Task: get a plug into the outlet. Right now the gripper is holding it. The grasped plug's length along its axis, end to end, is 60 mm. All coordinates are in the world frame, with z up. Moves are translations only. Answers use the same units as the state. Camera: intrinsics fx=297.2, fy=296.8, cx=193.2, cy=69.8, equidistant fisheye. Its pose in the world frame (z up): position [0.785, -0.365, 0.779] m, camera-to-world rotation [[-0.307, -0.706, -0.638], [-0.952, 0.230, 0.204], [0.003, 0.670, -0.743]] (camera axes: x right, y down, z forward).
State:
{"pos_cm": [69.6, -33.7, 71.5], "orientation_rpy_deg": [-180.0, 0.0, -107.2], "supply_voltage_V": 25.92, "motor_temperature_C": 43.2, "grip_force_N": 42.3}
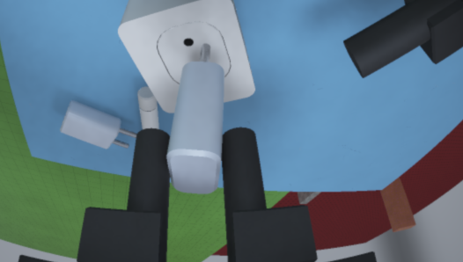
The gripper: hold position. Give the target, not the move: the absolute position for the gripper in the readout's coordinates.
[69.6, -33.7, 71.5]
